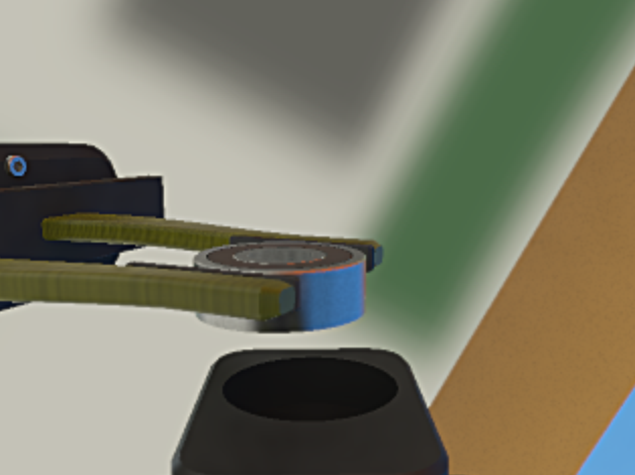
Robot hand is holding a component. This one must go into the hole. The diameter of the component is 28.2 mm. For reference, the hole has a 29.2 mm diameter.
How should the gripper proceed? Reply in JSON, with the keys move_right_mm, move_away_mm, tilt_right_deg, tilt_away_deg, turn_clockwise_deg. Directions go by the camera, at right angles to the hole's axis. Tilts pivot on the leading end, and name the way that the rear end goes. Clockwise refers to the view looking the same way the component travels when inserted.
{"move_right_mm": 4.8, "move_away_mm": -2.9, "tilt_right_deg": 0, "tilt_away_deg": 0, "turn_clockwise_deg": 0}
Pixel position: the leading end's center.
(281, 308)
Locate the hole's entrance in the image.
(310, 385)
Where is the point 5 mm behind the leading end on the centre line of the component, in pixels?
(280, 279)
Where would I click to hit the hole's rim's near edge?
(312, 421)
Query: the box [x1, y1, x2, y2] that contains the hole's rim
[222, 357, 398, 421]
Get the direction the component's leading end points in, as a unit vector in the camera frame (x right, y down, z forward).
[0.00, 0.98, 0.19]
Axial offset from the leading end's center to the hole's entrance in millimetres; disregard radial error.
12.4 mm
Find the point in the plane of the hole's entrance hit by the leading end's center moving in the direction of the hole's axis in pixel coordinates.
(281, 379)
